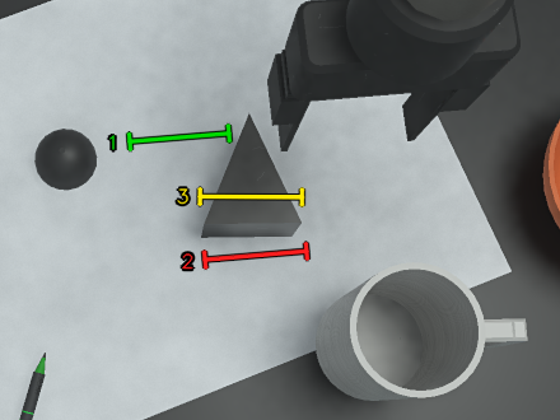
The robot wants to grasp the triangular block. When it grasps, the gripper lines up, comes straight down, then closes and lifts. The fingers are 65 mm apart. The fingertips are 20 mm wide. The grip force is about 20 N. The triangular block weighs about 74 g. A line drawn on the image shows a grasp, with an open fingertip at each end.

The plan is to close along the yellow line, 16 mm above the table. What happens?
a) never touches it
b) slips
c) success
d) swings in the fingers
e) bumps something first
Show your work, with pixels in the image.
Open fingertips: (200, 196) and (302, 197)
Way in: clear.
The fingers overlap it by 23 mm from their tips.
Width at the pads: 48 mm
Once gripped, the pads press on it about 25° from head-on.
Weight: about 74 g
Center of mass: (248, 194), 1 mm horizontally from the middle of where it's gripped
The pads can hold that.
Answer: c
